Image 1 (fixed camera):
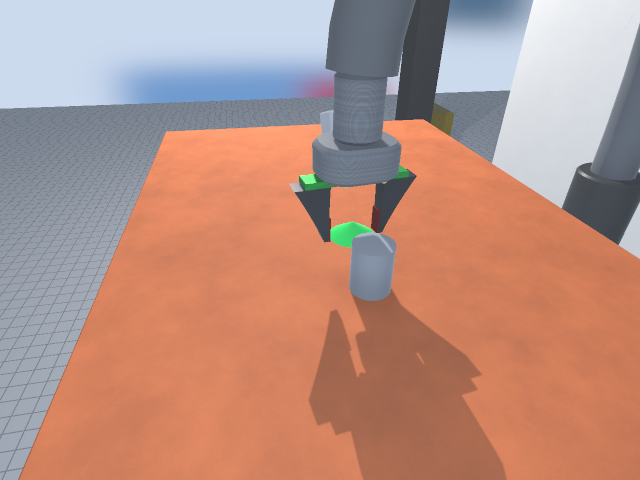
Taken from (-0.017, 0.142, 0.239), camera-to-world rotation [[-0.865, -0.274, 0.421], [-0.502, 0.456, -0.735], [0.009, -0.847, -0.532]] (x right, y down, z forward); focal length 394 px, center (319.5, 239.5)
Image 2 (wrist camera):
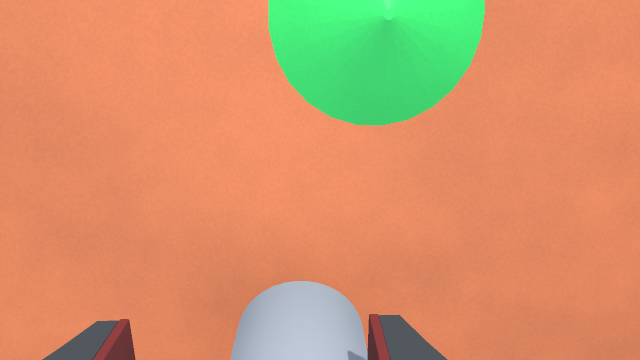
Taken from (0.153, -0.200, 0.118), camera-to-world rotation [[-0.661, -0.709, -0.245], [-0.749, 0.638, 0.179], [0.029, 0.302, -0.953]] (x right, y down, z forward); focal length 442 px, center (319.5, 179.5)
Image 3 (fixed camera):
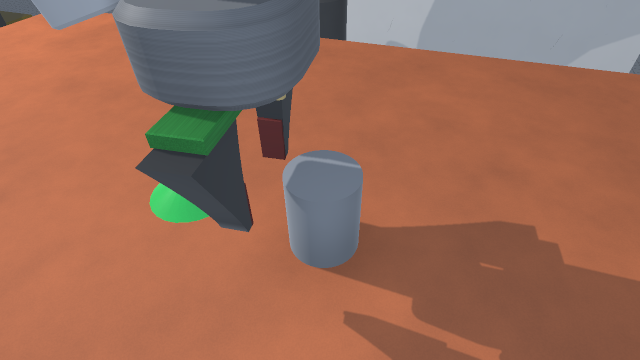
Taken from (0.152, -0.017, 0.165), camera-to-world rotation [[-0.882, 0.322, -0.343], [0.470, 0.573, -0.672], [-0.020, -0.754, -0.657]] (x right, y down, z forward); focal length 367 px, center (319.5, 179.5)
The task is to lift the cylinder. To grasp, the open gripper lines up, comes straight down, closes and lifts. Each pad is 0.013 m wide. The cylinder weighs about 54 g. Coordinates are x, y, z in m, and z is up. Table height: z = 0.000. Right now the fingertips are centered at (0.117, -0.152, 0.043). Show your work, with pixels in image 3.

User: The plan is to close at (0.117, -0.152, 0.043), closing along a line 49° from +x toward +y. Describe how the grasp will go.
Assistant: Open fingertips: (240, 221) and (273, 158)
Their height above the table: 0.043 m
Way in: clear.
Between the pads: nothing. They close 0.005 m to the side of it.
Answer: The fingers miss it, and close on air.
